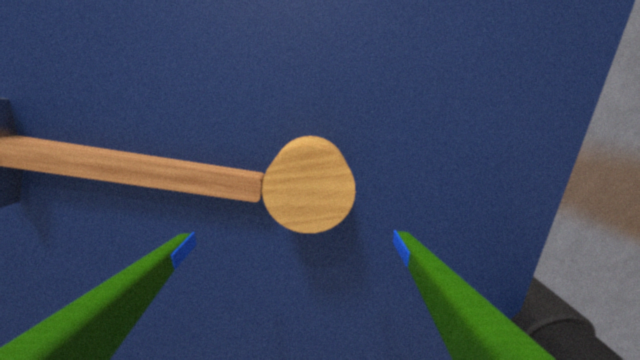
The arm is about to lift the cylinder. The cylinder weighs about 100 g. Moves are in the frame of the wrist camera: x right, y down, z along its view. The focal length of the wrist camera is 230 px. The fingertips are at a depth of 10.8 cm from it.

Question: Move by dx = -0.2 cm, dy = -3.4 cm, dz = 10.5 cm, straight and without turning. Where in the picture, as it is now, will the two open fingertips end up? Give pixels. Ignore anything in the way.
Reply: [255, 172] and [355, 171]

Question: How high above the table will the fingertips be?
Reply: -0.3 cm

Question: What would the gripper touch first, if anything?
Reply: The hammer
